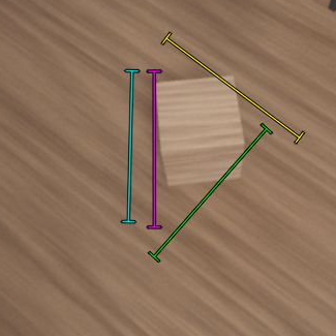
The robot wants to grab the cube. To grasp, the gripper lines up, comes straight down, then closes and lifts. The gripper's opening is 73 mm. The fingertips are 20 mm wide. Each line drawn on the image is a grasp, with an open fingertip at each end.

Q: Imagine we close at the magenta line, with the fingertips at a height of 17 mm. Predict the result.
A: It's held firmly, and lifts cleanly.
